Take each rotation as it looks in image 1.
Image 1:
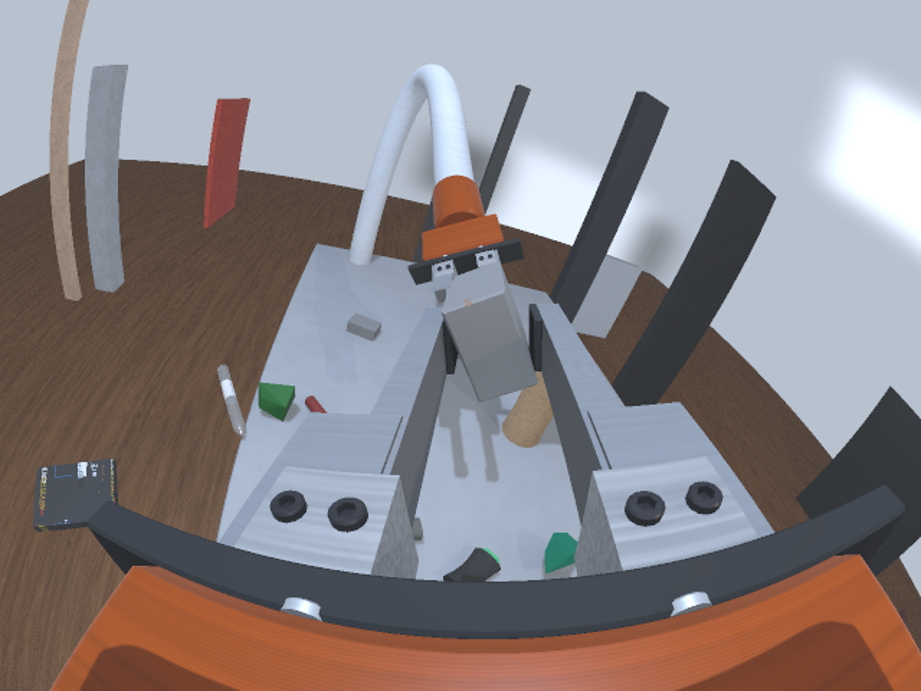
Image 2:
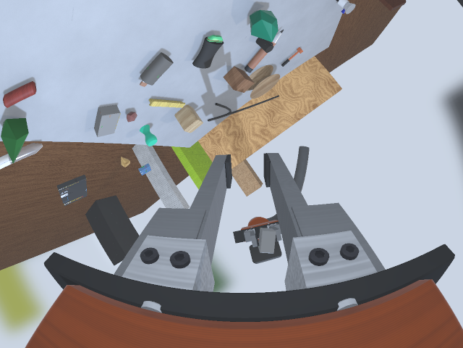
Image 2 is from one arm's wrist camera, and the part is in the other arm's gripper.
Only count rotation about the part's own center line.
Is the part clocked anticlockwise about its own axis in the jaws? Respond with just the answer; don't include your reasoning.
yes

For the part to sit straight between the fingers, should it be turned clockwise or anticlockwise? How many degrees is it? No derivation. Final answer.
17.7° clockwise

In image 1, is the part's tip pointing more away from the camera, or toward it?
away
